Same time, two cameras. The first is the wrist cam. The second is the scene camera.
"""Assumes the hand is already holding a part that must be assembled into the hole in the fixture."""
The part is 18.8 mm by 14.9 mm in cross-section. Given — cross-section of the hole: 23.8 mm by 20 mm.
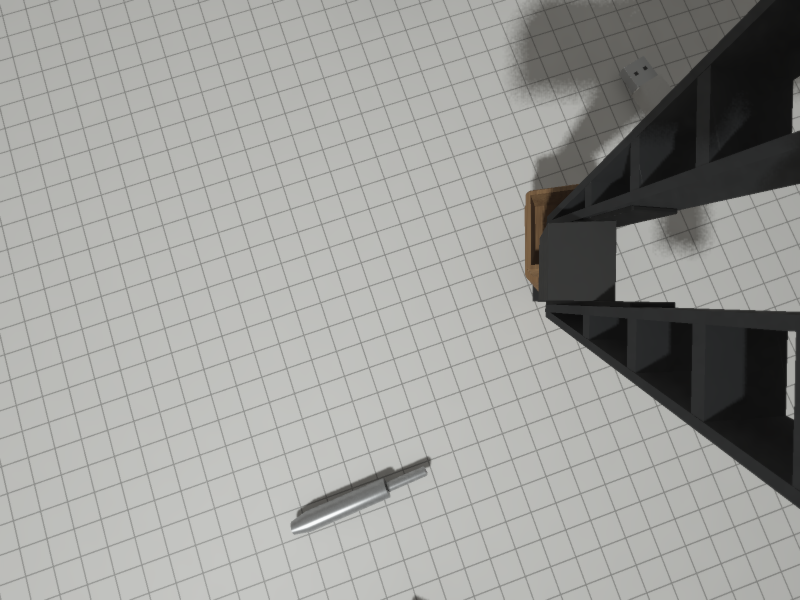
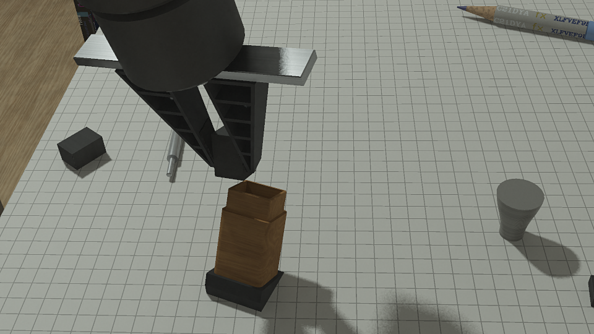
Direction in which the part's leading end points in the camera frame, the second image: [0.04, 0.92, 0.39]
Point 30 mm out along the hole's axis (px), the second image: (265, 139)

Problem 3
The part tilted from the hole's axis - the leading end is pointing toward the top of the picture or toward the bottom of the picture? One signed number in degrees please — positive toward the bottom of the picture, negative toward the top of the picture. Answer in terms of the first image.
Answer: -7

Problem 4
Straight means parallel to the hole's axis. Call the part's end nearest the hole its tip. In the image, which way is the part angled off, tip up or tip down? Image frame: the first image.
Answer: Tip up
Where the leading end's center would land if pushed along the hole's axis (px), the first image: (565, 272)
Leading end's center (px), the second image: (235, 173)
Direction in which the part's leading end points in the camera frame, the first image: [0.27, -0.01, 0.96]
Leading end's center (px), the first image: (564, 269)
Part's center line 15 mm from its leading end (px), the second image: (233, 149)
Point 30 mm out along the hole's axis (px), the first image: (556, 192)
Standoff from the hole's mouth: 0.006 m
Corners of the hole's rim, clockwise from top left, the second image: (231, 188), (247, 180), (283, 190), (269, 199)
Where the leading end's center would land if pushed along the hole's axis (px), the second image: (234, 183)
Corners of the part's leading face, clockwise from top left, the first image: (539, 238), (592, 237), (591, 300), (538, 299)
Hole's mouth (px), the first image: (563, 226)
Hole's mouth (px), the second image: (257, 189)

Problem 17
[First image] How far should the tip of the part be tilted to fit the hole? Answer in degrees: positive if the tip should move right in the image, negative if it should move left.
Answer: +10°

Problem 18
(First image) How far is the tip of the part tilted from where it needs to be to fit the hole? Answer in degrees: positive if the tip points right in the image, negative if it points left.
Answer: -10°
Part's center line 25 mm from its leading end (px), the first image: (580, 261)

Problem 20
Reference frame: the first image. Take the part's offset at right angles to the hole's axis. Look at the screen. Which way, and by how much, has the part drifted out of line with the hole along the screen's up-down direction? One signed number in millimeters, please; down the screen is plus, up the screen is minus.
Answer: +15 mm
